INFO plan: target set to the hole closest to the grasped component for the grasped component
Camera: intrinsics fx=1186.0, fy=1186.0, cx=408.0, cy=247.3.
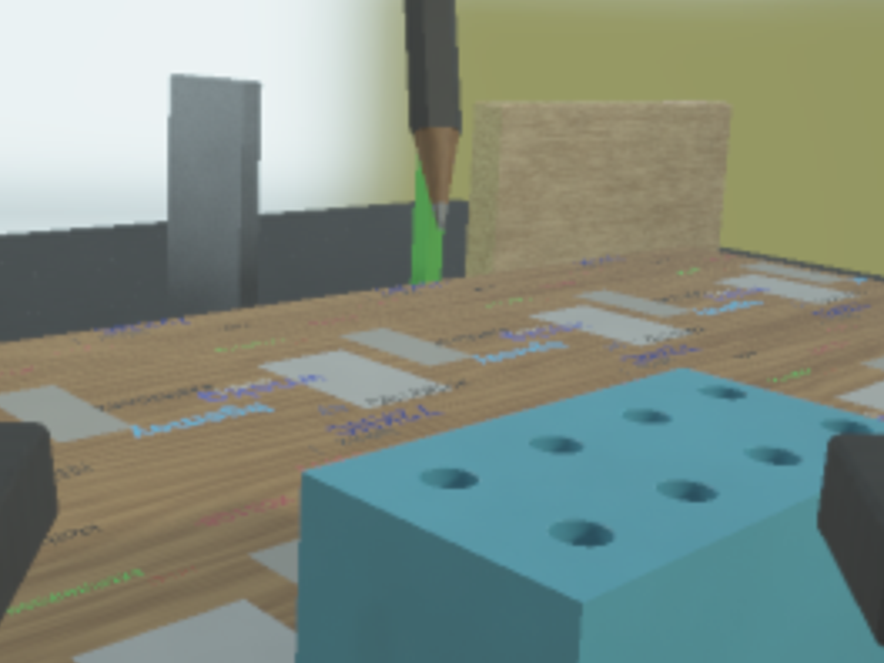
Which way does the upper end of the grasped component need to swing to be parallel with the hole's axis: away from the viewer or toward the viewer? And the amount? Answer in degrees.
21° toward
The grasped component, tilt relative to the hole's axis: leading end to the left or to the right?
right
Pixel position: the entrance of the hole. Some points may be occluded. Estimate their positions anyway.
(448,477)
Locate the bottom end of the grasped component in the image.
(440,229)
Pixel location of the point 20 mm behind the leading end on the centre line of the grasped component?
(435,125)
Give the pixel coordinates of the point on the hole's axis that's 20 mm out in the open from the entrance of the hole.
(454,378)
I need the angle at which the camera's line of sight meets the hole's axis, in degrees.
69
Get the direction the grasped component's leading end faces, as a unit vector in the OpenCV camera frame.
[0.04, 0.98, -0.19]
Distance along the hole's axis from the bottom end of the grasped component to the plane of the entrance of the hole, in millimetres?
49.2 mm
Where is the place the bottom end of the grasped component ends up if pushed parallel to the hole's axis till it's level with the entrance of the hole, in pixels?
(428,479)
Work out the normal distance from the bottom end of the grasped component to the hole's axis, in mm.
4.5
